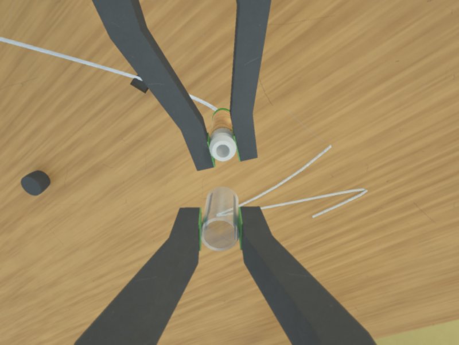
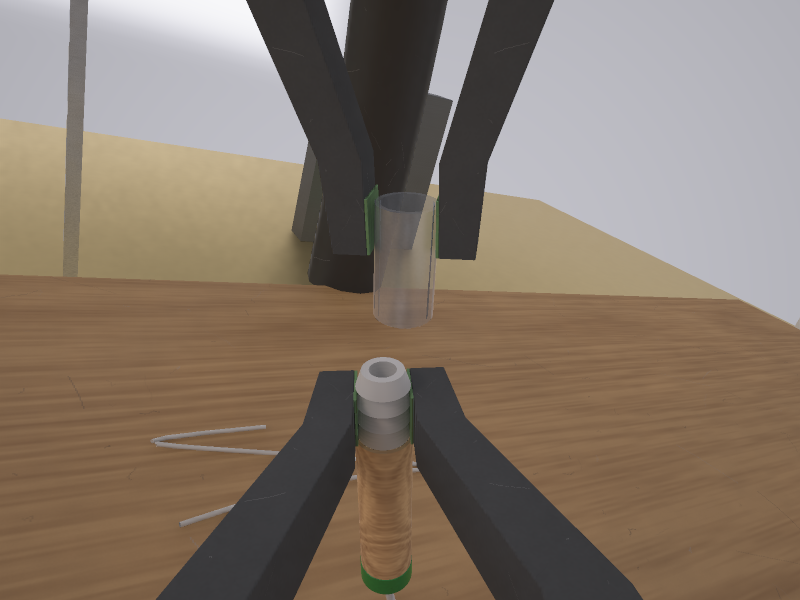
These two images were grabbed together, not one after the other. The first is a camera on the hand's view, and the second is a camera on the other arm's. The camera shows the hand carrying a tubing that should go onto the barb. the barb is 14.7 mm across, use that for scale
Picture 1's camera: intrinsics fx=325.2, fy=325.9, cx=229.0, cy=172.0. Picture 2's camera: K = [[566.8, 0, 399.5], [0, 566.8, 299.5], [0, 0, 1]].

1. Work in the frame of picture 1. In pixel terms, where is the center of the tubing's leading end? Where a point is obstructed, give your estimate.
x=222, y=201
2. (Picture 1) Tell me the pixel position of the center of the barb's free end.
x=222, y=151
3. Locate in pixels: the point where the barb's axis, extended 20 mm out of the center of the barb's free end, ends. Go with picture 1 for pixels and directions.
x=222, y=164
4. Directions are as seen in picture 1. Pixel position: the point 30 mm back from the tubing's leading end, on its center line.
x=220, y=228
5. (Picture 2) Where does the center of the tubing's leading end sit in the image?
x=403, y=313
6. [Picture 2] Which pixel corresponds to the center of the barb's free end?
x=382, y=369
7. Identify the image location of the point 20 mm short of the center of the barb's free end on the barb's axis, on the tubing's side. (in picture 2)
x=381, y=301
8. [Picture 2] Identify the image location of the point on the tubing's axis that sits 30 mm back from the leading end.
x=406, y=220
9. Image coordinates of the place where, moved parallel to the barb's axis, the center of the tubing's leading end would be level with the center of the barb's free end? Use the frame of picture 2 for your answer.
x=403, y=314
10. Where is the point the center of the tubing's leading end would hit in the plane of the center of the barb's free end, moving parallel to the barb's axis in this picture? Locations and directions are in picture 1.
x=222, y=200
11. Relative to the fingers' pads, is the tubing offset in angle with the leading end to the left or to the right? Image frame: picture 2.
Left
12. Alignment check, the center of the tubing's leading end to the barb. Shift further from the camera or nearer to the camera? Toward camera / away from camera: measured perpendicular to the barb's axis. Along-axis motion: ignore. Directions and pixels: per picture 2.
Nearer
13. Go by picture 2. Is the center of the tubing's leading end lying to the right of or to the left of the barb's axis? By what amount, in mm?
Right, 5.8 mm
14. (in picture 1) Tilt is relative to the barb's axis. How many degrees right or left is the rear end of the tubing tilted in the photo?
2° left.
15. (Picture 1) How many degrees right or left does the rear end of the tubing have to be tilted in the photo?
2° right.
